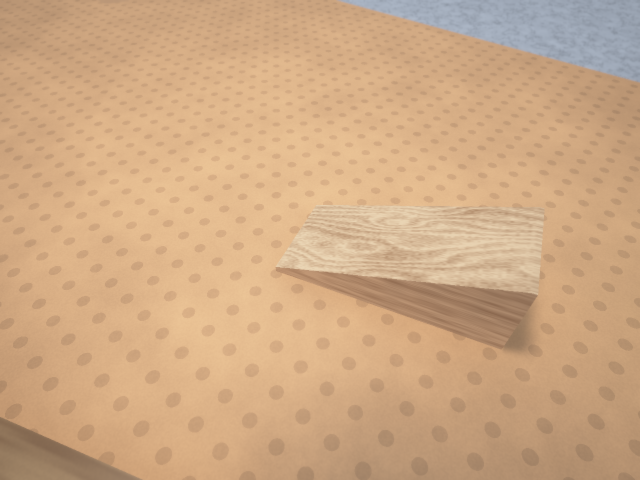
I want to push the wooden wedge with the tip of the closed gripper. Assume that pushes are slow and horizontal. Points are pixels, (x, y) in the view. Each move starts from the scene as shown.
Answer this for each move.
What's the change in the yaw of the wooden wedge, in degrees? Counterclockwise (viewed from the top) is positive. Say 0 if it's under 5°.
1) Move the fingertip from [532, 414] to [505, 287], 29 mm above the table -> 11
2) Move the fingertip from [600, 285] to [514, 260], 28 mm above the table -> 0
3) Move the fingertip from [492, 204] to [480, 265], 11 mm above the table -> -21
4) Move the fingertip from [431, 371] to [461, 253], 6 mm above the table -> 38
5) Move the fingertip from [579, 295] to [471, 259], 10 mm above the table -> 15
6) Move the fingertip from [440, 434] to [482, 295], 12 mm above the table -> 20
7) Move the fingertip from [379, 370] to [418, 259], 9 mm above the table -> -29
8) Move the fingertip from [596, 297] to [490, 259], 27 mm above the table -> 0
